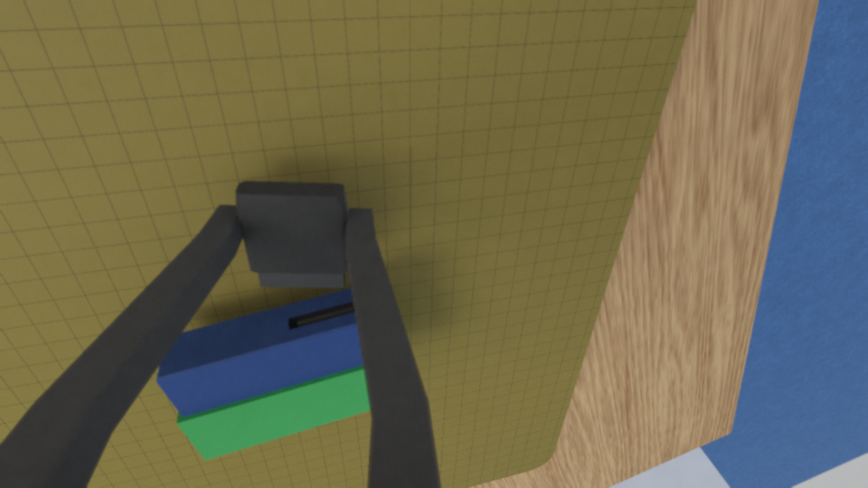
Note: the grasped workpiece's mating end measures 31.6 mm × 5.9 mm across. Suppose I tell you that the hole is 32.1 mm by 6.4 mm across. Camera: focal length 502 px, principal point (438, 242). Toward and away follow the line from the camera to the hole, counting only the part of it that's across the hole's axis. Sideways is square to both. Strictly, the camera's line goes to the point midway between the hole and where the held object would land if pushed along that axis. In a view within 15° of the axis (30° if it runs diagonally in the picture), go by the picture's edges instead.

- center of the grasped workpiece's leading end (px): (303, 282)
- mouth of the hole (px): (328, 313)
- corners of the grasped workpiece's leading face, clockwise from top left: (264, 277), (345, 278), (344, 288), (260, 287)
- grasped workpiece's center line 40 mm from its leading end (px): (292, 197)
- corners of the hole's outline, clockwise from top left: (288, 318), (366, 297), (369, 308), (288, 330)
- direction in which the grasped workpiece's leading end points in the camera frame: [-0.07, 0.78, 0.62]

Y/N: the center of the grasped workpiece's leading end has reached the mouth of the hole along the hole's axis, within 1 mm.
no
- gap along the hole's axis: 14 mm
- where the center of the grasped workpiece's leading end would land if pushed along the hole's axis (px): (313, 307)
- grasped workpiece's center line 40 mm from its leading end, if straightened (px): (272, 198)

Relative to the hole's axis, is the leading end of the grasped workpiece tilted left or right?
left

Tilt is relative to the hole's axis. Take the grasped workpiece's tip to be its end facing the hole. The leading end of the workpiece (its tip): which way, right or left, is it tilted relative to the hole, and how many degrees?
Left, 9°

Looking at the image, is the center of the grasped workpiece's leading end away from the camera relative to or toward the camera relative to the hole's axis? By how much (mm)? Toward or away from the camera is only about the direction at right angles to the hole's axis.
away, 6 mm

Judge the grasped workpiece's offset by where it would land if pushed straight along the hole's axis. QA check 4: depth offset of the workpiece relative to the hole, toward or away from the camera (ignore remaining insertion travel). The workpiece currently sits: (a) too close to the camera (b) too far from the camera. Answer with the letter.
b

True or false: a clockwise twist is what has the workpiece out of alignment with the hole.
True

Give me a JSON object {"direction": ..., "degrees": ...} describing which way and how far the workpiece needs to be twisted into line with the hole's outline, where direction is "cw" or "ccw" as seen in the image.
{"direction": "ccw", "degrees": 13}
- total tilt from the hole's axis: 9°
